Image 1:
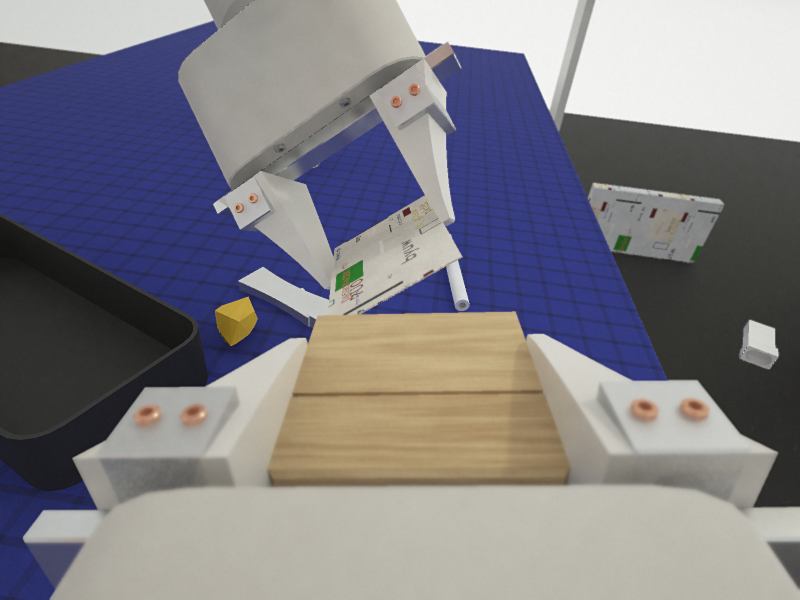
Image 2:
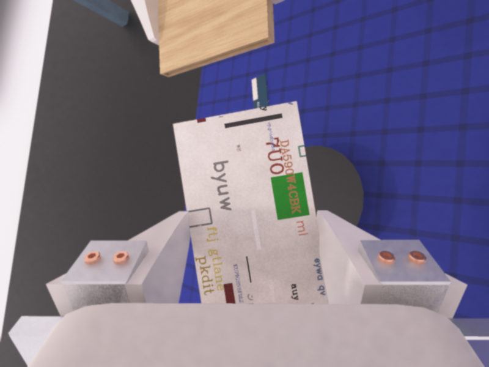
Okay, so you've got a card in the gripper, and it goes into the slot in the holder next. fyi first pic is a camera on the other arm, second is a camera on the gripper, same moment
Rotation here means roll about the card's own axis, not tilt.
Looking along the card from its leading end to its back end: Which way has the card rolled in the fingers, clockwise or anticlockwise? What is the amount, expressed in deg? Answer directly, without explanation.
3° clockwise

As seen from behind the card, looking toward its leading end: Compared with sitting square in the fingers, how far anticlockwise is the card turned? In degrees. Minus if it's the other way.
+3

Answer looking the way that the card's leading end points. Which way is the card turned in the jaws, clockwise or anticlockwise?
anticlockwise

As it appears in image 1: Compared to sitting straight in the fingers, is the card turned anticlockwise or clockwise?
clockwise
